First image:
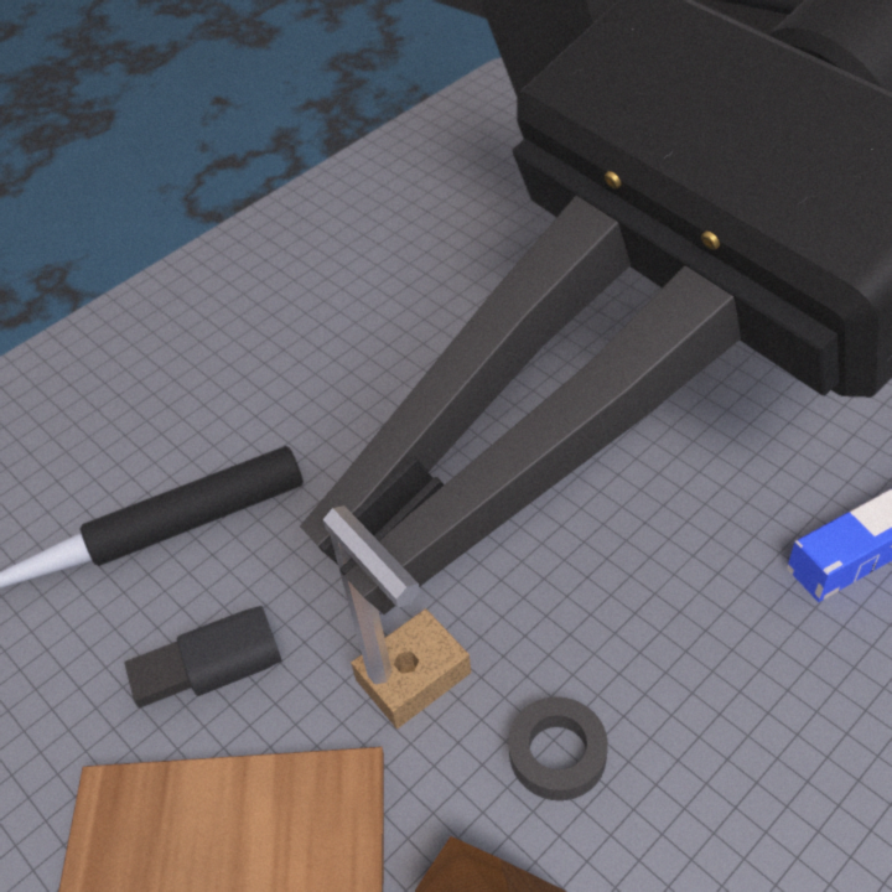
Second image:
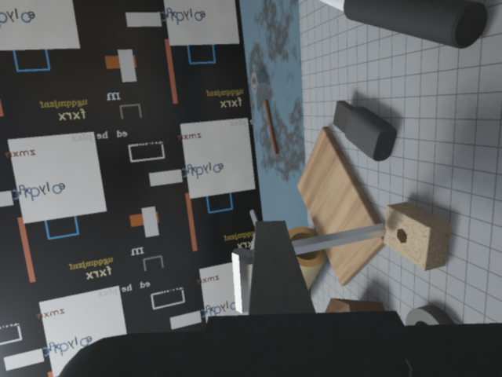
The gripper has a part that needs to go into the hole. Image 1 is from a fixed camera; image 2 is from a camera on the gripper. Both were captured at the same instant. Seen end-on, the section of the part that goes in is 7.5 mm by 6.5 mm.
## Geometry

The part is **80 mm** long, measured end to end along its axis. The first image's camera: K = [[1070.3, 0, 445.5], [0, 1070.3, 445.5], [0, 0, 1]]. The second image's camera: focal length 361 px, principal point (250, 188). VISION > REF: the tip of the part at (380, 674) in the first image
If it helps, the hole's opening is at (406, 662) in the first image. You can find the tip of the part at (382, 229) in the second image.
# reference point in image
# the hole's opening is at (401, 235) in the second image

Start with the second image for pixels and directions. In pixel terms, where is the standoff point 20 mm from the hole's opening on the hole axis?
(366, 243)
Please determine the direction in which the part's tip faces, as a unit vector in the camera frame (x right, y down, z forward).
[0.95, -0.14, 0.28]
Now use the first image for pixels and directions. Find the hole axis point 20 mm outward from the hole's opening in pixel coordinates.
(399, 628)
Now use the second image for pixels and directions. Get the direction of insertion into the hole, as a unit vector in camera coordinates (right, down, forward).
[0.95, -0.14, 0.28]
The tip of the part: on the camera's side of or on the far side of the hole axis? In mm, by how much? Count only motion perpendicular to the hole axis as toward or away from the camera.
far side, 8.1 mm
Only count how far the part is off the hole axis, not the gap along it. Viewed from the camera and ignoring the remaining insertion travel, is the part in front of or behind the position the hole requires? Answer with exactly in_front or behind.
behind
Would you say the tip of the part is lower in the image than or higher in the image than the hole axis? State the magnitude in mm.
higher, 4.9 mm
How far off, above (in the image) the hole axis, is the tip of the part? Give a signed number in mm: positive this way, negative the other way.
4.9
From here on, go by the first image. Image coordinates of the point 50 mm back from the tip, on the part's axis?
(357, 583)
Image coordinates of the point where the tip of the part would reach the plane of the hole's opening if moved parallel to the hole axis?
(381, 680)
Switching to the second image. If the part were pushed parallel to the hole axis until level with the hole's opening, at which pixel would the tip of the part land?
(389, 228)
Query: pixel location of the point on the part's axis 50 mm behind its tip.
(293, 248)
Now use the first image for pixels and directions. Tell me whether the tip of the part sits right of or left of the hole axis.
left
